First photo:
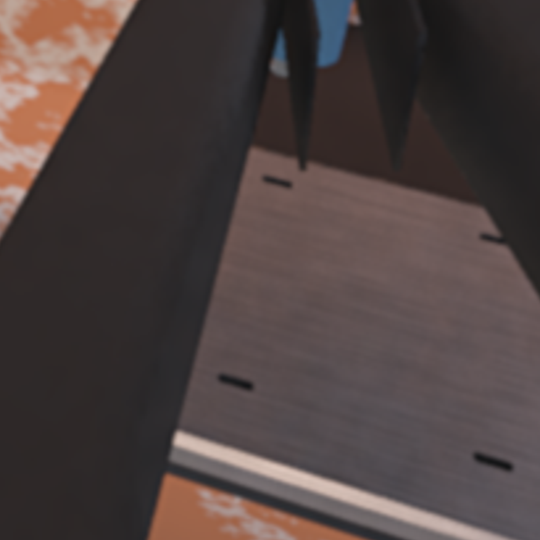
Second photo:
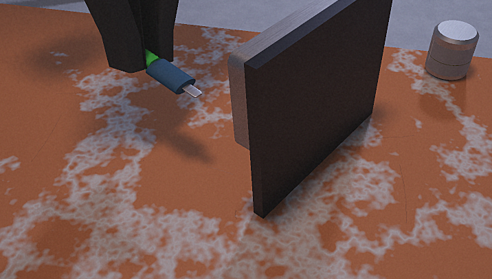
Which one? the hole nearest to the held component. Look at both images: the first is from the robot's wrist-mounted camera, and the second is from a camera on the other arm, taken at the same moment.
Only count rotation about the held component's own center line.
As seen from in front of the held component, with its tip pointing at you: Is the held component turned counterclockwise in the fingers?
Yes
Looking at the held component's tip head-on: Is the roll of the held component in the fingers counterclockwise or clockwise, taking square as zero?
Counterclockwise
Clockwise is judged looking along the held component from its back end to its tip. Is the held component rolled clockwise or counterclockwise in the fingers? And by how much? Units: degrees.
15.6° clockwise
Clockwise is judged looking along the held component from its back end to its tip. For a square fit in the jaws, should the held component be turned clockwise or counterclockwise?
Counterclockwise
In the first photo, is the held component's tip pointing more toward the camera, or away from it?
Away
